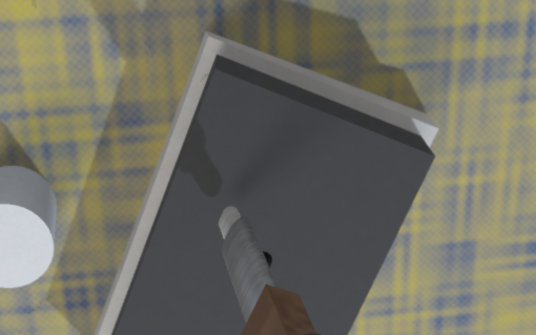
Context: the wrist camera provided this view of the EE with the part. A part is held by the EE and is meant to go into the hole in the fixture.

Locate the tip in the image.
[228, 217]
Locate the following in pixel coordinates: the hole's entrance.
[261, 264]
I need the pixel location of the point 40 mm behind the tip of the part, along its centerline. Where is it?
[265, 316]
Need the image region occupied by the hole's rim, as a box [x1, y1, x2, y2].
[249, 251, 272, 276]
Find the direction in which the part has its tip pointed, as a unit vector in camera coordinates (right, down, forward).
[-0.18, -0.50, 0.85]
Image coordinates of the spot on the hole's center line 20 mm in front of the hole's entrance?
[263, 302]
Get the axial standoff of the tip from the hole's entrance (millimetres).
5.8 mm
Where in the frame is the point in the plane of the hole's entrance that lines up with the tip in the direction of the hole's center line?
[228, 208]
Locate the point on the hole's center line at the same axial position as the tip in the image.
[261, 274]
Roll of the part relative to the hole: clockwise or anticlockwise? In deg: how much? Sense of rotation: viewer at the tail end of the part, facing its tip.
clockwise, 2.0 degrees
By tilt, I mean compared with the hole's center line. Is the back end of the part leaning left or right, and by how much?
Right, 9.3°
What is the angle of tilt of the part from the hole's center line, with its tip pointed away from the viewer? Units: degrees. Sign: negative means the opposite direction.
-6.1
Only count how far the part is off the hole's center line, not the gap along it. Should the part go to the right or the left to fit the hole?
It should go to the right.
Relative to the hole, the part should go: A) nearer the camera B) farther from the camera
B
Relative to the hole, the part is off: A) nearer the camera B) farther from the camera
A
